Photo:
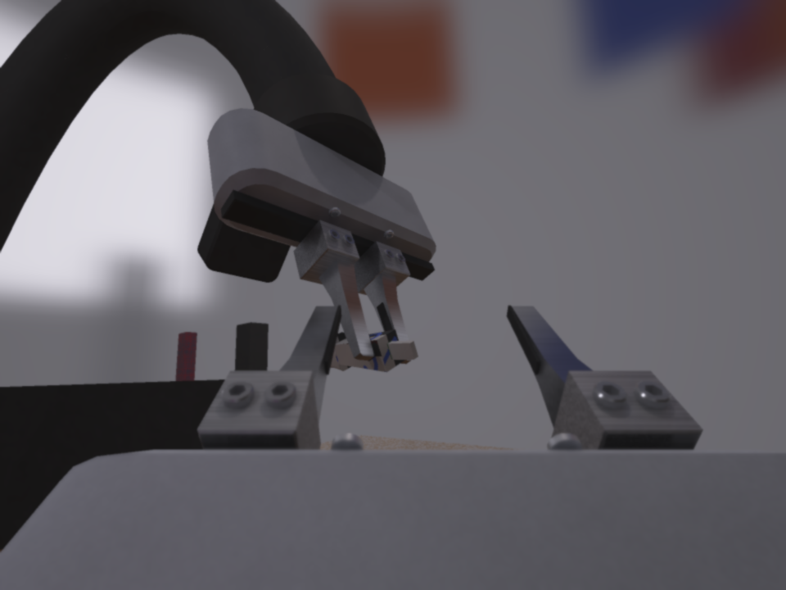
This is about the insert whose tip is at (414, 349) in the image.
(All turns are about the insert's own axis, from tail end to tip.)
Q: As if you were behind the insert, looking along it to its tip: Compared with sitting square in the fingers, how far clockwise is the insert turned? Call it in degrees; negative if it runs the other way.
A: 28
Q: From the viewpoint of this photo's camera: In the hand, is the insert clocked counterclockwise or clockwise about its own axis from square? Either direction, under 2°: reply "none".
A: Counterclockwise
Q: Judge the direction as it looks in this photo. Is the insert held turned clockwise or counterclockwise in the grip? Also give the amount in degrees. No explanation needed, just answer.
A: 28° counterclockwise
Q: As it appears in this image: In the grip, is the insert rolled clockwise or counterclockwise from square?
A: Counterclockwise
